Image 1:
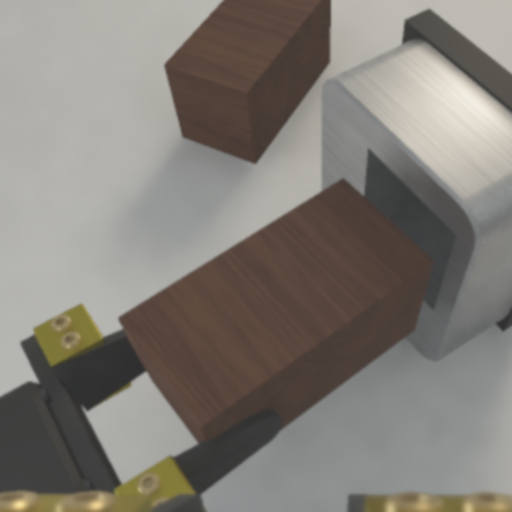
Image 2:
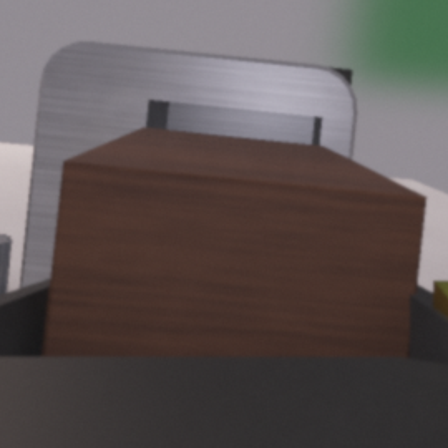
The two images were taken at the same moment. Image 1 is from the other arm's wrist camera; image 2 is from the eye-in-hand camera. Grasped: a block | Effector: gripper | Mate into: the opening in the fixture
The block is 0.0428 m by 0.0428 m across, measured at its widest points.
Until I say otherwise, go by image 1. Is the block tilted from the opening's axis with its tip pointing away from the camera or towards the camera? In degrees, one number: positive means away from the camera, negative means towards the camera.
2.3
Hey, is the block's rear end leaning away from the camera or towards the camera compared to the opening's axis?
Towards
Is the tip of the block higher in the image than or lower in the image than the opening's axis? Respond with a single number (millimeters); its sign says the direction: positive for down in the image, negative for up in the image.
3.5
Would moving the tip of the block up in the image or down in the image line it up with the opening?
Up
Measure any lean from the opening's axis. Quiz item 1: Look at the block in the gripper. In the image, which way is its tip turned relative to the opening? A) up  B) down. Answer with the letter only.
A
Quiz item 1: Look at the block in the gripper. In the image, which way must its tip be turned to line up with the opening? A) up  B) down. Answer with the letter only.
B
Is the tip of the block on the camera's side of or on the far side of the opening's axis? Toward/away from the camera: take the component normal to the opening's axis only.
Far side
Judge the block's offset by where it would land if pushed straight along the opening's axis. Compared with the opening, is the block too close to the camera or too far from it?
Too far
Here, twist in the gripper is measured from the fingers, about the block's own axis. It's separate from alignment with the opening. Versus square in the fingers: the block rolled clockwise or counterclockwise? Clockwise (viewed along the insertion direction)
Clockwise
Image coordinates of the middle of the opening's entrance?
(402, 233)
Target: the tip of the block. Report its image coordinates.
(381, 256)
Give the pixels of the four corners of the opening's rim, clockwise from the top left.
(368, 147), (456, 235), (433, 311), (360, 231)
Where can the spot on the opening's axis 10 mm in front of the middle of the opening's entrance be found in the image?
(378, 246)
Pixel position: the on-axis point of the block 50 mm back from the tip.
(265, 336)
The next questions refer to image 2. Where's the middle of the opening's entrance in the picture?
(226, 195)
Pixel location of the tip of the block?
(224, 226)
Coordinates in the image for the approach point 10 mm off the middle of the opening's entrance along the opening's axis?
(223, 201)
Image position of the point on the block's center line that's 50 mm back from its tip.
(226, 282)
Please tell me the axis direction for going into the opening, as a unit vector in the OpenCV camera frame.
[0.00, 0.00, 1.00]
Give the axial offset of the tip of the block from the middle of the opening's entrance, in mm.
8.7 mm
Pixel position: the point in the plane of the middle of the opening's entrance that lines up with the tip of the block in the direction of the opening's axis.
(227, 219)
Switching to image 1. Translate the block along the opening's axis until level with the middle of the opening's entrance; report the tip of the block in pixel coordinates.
(401, 245)
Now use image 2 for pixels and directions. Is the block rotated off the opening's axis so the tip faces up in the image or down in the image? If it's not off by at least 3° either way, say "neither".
neither
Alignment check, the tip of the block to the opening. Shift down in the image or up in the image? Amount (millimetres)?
Up, 6.1 mm
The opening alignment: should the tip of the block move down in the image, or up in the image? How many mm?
Up, 6.1 mm
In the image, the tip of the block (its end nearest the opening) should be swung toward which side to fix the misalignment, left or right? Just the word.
right
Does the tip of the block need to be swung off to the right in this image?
Yes.
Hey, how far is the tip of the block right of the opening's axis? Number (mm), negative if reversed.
0.1
